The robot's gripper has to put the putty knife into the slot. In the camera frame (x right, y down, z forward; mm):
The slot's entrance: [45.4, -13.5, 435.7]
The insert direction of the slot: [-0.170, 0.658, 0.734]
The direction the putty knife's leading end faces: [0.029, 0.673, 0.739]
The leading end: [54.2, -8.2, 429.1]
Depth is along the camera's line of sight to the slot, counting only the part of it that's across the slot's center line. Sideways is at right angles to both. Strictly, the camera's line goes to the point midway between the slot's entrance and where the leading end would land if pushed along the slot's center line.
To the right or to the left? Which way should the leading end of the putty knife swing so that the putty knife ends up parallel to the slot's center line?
left
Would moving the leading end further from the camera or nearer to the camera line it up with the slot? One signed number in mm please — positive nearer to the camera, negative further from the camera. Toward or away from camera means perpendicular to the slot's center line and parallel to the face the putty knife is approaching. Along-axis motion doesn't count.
-5.1
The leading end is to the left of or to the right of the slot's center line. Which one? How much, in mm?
right, 10.6 mm
